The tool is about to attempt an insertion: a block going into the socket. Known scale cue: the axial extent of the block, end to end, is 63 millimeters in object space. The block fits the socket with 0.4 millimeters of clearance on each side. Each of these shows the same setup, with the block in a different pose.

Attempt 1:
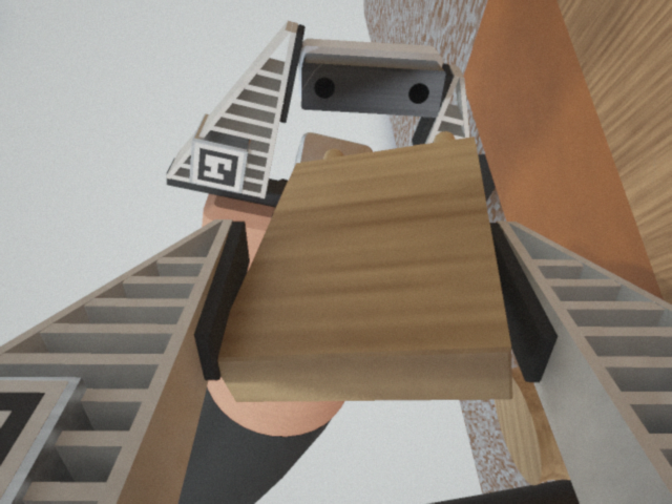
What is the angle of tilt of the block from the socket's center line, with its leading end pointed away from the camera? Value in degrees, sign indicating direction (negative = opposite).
-2
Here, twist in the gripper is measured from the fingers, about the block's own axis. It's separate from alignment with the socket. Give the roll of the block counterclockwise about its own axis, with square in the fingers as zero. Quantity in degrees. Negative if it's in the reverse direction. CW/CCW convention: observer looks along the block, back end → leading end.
14
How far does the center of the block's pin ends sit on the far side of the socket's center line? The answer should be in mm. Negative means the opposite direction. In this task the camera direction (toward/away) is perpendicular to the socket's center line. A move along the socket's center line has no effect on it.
5.8
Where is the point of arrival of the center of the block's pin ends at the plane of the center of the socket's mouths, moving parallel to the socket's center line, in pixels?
(379, 110)

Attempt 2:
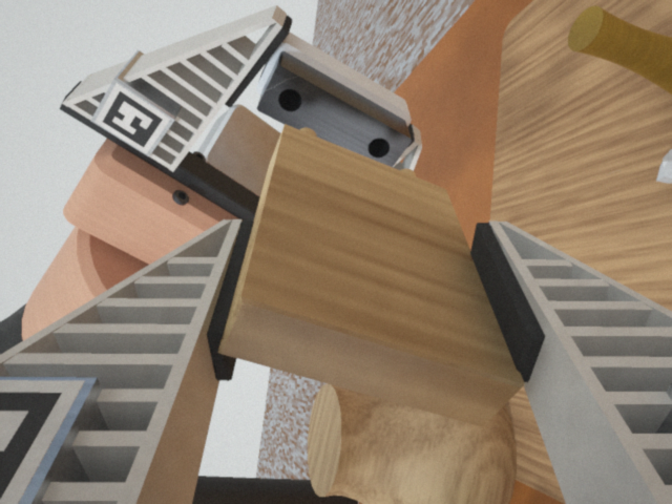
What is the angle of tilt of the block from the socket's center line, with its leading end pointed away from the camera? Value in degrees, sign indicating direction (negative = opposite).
4
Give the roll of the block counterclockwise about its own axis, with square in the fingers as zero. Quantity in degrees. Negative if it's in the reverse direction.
-23
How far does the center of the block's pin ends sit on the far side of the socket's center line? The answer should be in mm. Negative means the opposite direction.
3.0
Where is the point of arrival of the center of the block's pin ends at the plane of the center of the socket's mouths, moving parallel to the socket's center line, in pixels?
(355, 135)

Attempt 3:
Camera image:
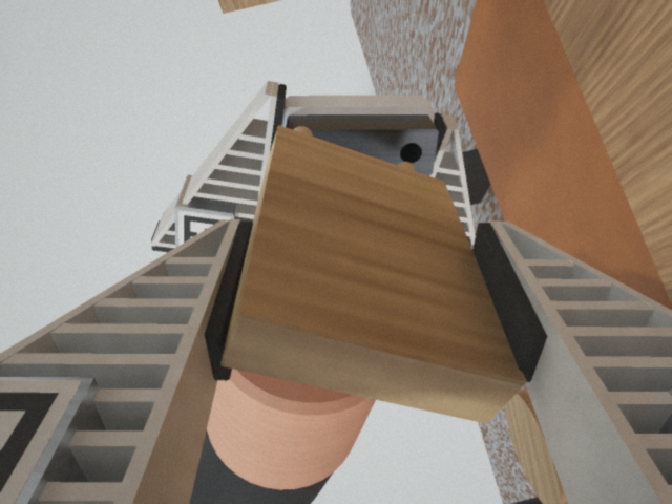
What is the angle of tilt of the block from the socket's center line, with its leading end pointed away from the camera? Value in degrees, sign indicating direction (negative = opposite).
-2
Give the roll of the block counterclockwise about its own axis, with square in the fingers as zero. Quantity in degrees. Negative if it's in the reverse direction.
-20
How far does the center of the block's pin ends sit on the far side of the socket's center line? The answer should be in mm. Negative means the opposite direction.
-4.3
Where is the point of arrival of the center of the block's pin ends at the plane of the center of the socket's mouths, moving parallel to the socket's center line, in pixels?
(352, 138)

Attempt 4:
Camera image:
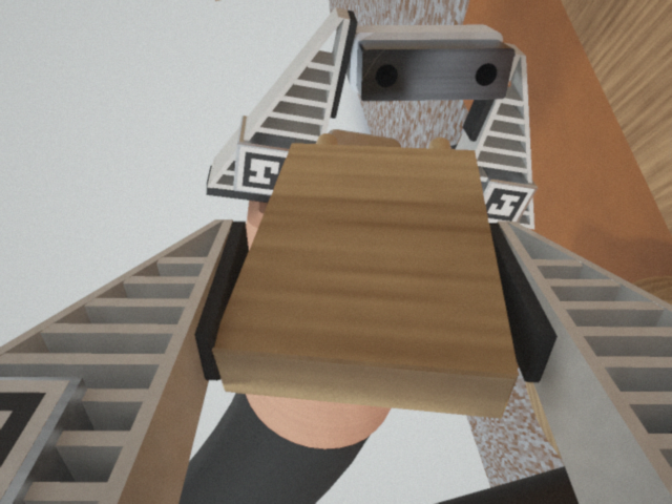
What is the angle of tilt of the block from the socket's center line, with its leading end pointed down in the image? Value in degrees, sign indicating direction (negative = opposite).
-6
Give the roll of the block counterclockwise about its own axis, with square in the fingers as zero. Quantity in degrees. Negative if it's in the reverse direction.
2
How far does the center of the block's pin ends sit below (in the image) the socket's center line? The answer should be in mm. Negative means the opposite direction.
9.9
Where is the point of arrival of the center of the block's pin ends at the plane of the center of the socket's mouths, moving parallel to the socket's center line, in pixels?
(371, 115)

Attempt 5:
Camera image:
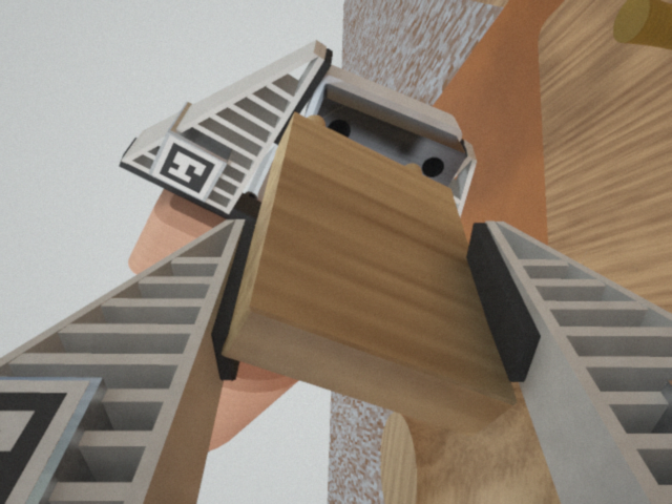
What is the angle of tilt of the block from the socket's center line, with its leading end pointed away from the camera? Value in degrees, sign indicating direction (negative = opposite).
-2
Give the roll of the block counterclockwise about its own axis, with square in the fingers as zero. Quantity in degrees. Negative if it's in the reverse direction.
-27
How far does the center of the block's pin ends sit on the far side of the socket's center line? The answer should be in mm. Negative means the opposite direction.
-4.0
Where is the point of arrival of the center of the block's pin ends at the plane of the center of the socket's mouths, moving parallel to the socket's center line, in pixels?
(363, 137)

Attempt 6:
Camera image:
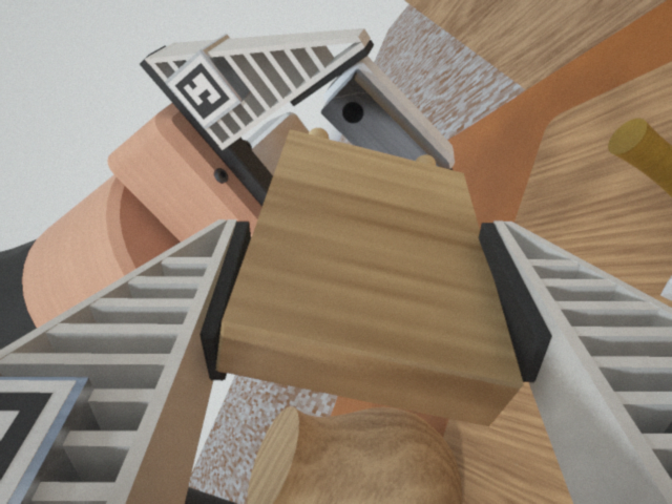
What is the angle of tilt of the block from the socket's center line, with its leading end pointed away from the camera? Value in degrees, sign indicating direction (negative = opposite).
-4
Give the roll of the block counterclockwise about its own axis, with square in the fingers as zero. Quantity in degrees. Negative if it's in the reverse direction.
-13
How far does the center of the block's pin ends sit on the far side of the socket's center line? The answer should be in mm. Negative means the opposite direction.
-4.9
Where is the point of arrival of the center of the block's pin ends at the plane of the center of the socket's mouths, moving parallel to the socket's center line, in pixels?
(378, 126)

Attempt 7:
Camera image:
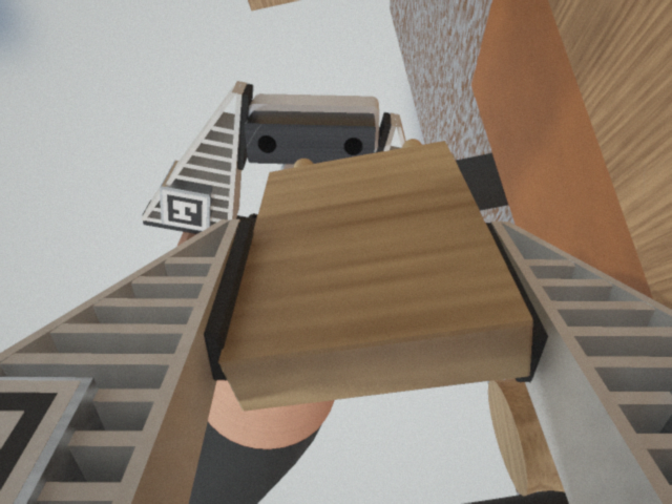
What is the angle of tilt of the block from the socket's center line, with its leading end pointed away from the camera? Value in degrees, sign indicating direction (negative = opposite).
1
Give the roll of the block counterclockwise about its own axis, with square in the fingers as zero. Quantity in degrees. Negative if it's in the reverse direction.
11
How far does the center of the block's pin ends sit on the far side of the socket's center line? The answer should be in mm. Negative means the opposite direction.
-10.8
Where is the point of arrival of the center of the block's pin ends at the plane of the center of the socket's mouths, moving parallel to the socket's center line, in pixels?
(358, 115)

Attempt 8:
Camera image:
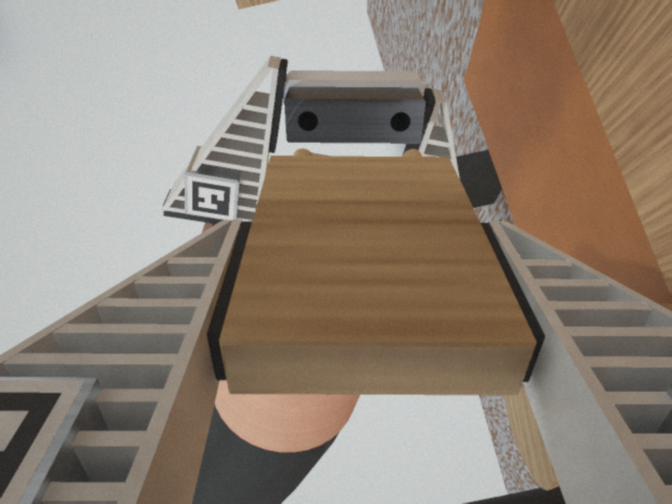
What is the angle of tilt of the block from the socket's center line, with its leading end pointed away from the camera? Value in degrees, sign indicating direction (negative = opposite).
0
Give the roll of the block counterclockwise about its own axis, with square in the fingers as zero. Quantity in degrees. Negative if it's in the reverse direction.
0
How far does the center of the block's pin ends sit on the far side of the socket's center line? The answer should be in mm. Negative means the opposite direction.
0.0
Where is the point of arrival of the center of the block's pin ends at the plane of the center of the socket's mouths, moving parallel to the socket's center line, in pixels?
(354, 121)
